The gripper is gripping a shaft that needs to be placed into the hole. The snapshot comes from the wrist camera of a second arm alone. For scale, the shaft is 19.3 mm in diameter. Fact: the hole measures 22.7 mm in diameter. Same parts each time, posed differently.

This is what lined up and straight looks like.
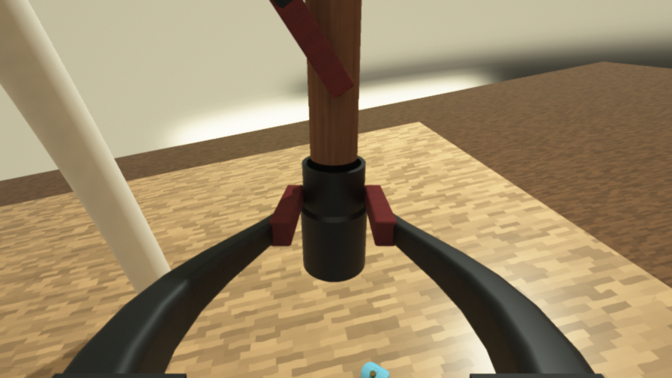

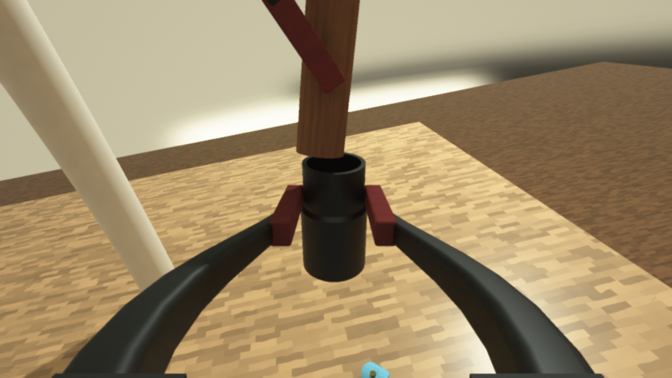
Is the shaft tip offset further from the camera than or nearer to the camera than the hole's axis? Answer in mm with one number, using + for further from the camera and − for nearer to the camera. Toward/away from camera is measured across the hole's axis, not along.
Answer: -0.8
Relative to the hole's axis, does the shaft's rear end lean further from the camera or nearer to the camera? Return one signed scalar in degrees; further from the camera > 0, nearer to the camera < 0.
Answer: 9
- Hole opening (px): x=333, y=162
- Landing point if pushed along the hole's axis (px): x=320, y=163
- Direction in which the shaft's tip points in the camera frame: [-0.10, 0.95, 0.29]

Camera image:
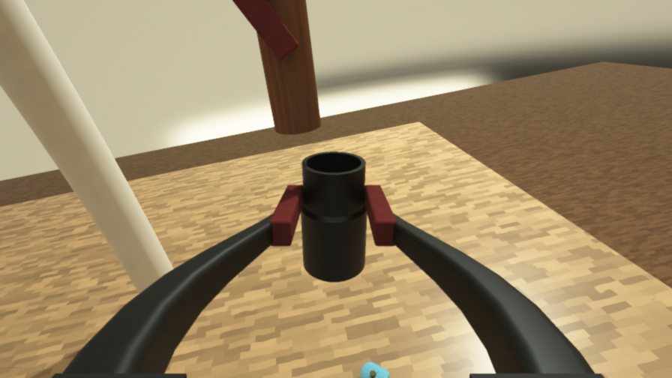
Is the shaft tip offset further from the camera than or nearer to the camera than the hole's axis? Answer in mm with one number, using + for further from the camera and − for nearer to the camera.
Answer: 8.6
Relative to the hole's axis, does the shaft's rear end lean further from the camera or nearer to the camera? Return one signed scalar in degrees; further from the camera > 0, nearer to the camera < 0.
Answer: -1
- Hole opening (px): x=333, y=162
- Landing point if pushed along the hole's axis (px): x=299, y=155
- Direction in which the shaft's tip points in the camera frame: [0.10, 0.88, 0.46]
